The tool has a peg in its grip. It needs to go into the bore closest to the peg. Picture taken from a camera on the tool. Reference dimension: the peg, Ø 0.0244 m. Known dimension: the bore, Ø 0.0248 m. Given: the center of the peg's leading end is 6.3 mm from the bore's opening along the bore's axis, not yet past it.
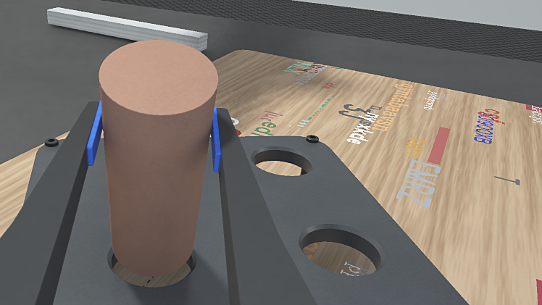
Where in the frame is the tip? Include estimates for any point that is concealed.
(152, 240)
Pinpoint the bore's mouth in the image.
(152, 256)
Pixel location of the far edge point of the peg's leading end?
(153, 207)
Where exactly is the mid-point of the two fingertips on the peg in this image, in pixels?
(158, 111)
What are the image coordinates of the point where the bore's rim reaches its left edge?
(111, 255)
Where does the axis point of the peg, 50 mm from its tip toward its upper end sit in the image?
(157, 115)
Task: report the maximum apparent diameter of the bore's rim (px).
82 px
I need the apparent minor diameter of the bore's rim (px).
51 px
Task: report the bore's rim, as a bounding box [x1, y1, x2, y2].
[111, 232, 193, 284]
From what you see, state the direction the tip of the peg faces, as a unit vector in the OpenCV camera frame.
[-0.06, 0.65, 0.75]
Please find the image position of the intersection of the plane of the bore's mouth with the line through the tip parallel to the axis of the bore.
(152, 256)
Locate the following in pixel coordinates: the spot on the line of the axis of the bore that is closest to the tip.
(152, 239)
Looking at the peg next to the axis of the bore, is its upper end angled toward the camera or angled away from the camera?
toward
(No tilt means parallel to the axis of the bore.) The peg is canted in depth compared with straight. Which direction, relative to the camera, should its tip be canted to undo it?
Toward the camera
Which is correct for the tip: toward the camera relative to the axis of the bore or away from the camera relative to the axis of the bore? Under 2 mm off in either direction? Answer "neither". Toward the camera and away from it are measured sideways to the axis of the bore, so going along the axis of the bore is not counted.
neither
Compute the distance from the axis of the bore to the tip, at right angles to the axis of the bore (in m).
0.0000 m
